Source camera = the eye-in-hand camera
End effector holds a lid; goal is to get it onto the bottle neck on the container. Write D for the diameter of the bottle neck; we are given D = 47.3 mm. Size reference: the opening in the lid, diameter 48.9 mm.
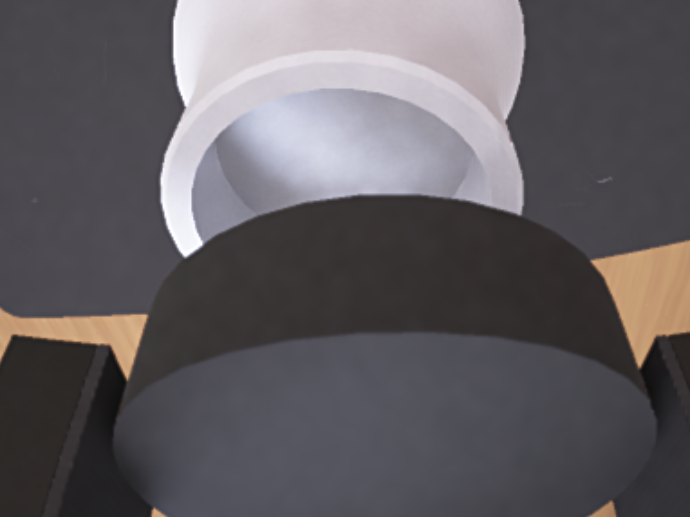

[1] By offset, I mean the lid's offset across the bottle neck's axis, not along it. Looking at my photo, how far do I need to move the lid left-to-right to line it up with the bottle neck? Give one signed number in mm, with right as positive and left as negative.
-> -5.1 mm

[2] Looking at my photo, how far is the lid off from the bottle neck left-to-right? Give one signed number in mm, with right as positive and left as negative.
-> +5.1 mm

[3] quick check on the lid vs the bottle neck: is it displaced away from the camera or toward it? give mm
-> away from the camera, 5.8 mm

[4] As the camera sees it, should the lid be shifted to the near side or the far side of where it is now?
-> the near side

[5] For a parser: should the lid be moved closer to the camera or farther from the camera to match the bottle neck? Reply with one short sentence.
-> It should be moved closer to the camera.
